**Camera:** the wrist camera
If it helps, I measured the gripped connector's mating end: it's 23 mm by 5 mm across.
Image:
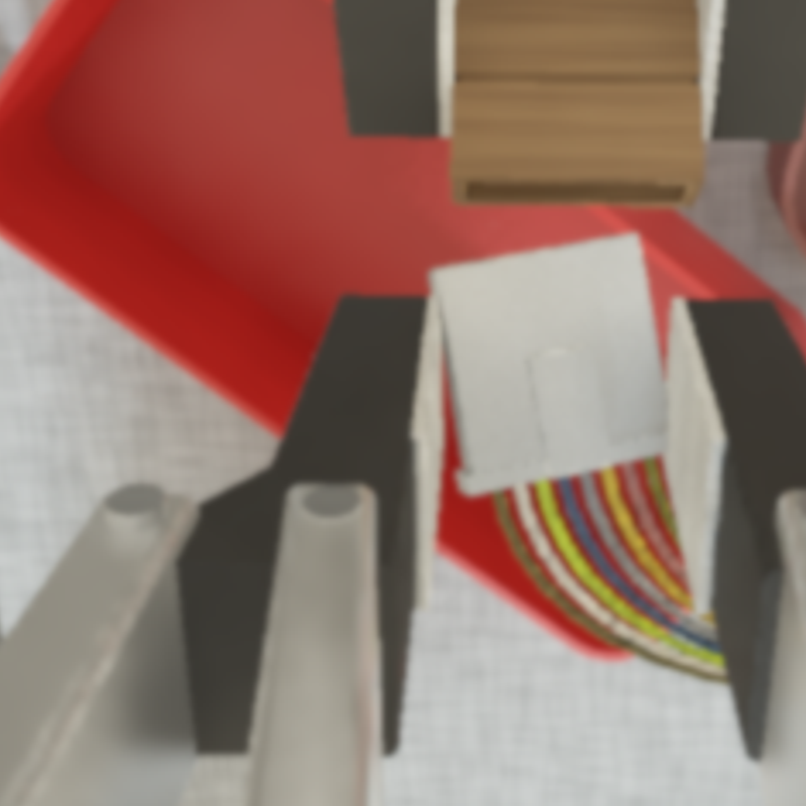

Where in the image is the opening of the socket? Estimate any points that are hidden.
[575, 192]
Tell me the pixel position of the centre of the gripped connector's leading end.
[532, 251]
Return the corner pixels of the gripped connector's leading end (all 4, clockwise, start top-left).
[427, 271], [434, 269], [638, 232], [625, 235]
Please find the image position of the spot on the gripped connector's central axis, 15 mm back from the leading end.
[557, 386]
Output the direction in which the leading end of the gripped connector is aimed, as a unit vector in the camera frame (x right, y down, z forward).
[-0.18, -0.98, -0.01]
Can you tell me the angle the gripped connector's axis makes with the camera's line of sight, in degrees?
89
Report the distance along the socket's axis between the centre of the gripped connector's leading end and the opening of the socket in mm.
4.6 mm
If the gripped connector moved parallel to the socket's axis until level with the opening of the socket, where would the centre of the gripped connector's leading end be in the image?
[532, 212]
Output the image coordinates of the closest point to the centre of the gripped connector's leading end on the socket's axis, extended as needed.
[575, 233]
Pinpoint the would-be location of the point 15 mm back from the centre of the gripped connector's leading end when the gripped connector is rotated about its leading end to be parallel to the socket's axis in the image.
[532, 385]
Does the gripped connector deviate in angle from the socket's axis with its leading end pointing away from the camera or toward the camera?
Toward
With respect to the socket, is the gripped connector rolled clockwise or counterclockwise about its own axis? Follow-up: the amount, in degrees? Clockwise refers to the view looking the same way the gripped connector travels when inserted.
10 deg clockwise
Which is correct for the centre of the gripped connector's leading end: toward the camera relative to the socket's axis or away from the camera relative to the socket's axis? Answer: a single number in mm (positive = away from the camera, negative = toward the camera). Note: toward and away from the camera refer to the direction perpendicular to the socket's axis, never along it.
6.0
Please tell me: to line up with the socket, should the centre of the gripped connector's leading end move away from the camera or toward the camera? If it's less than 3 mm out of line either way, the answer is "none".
Toward
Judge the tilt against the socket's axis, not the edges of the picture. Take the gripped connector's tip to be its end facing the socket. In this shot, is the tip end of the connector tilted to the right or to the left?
It's tilted to the left.
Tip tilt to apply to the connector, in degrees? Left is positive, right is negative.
-10°
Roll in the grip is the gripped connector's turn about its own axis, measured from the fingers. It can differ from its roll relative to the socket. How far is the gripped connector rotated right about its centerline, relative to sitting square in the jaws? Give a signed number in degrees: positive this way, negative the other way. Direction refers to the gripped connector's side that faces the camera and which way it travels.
12
